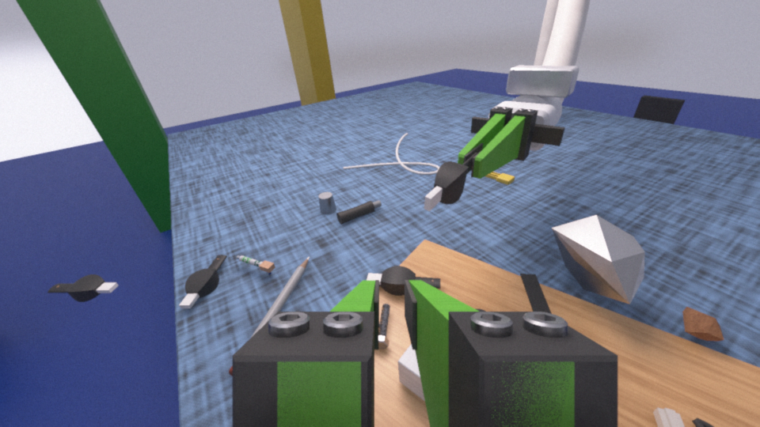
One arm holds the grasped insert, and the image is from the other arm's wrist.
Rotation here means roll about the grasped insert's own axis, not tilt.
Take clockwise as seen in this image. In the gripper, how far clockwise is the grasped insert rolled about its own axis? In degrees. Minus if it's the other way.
8

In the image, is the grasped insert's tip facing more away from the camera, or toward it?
Toward
